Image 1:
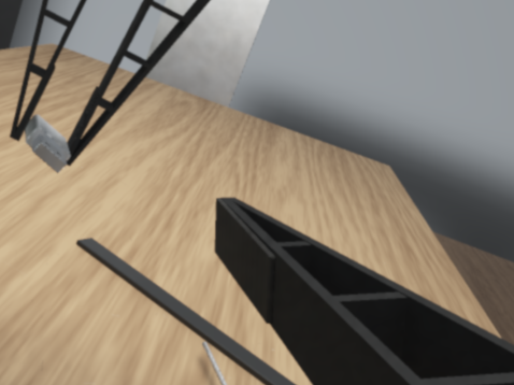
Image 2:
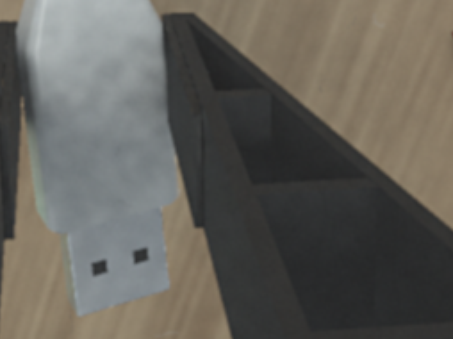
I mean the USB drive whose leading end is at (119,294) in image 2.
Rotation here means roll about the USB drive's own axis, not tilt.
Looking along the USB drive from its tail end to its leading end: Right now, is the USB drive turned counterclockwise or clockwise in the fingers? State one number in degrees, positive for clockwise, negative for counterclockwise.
-15.9
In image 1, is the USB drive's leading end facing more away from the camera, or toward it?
Toward
